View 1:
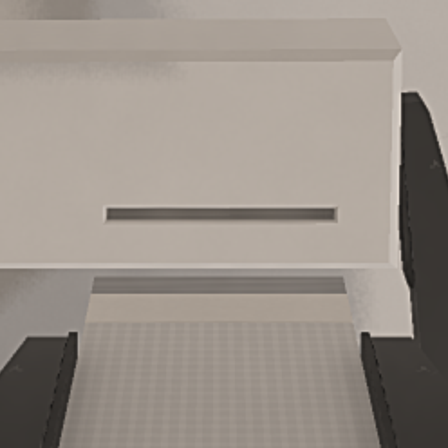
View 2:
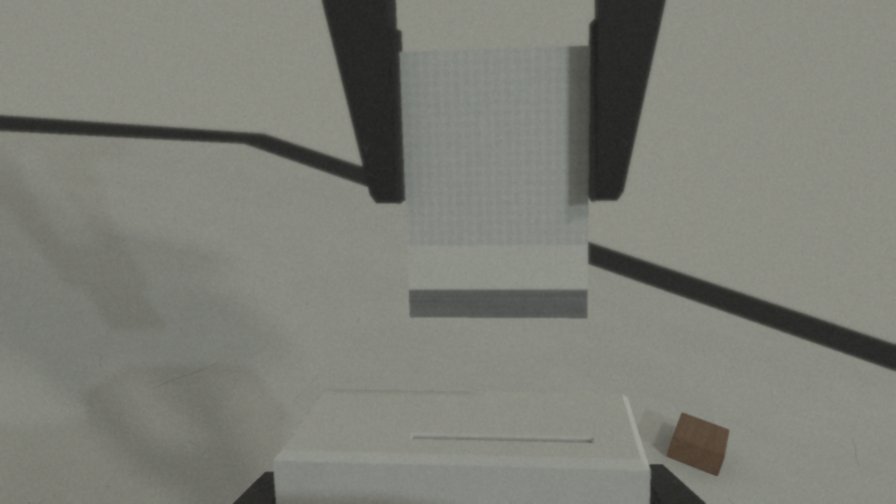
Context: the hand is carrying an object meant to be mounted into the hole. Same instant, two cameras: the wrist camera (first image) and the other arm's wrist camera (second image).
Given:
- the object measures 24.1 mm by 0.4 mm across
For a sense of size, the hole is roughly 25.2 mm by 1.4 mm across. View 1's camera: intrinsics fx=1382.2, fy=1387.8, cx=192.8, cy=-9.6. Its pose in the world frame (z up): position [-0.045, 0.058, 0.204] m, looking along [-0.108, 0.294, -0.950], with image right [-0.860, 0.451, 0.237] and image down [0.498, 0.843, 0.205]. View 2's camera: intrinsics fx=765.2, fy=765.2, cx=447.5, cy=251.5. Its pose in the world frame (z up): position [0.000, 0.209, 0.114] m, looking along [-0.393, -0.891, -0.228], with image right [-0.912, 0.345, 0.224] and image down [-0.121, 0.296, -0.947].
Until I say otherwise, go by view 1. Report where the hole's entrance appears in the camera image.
[220, 214]
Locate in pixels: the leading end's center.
[218, 278]
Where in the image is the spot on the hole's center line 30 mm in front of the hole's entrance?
[221, 336]
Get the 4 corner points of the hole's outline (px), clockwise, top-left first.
[105, 208], [335, 208], [335, 220], [105, 221]
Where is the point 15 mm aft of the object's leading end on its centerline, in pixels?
[218, 349]
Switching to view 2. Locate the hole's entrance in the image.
[500, 437]
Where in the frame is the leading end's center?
[497, 317]
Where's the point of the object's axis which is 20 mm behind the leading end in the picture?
[495, 170]
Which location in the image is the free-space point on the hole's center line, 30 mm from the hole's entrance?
[497, 226]
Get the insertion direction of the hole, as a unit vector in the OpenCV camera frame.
[0.03, 0.98, 0.19]
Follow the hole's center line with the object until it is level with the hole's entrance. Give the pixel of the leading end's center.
[499, 437]
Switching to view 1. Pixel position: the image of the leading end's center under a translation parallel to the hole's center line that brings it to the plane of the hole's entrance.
[218, 214]
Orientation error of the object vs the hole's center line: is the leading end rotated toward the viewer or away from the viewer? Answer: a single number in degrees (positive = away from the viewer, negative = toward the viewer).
0
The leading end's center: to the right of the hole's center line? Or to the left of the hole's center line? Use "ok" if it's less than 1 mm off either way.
ok
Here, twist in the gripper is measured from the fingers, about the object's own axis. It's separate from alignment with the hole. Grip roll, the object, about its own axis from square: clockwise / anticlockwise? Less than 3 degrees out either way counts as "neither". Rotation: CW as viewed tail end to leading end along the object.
neither
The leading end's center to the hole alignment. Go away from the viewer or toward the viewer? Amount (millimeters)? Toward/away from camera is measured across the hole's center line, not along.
0.1 mm away
